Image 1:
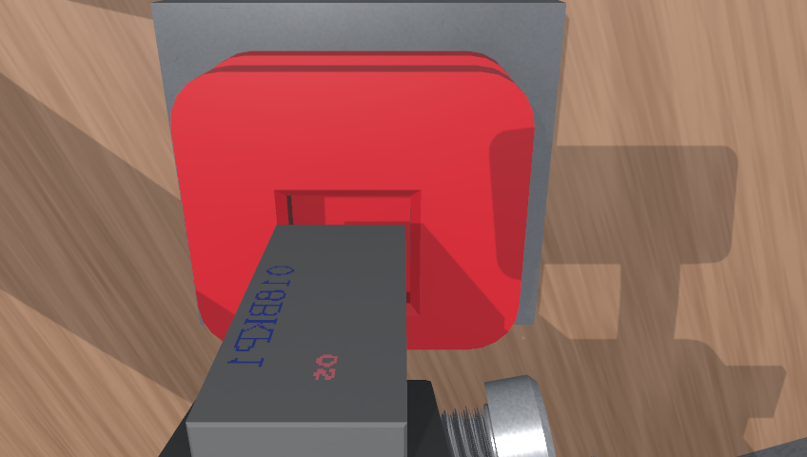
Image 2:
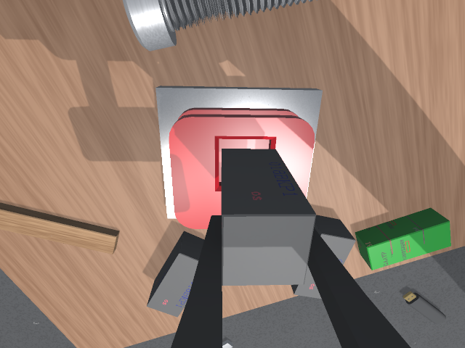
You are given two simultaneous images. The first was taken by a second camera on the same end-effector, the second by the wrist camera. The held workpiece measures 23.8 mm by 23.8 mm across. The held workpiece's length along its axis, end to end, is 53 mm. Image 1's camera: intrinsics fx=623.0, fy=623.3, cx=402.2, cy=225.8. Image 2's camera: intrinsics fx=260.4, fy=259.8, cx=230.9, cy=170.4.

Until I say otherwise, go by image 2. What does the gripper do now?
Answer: It's lined up and straight, so slide it straight in.
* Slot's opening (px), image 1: [350, 255]
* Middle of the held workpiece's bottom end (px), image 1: [343, 280]
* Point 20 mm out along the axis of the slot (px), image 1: [341, 306]
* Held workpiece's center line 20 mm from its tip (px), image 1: [333, 339]
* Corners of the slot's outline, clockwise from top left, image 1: [284, 199], [410, 199], [410, 308], [293, 307]
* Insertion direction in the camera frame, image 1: [0.00, -0.41, 0.91]
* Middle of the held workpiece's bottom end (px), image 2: [247, 173]
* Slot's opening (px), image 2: [244, 165]
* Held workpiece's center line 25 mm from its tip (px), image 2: [253, 200]
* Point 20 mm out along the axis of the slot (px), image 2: [248, 182]
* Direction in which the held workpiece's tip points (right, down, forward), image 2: [-0.04, -0.39, 0.92]
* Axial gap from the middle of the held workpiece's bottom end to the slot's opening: 10.4 mm
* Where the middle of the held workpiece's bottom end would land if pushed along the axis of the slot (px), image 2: [245, 164]
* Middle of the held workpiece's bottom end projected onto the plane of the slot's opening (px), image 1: [348, 256]
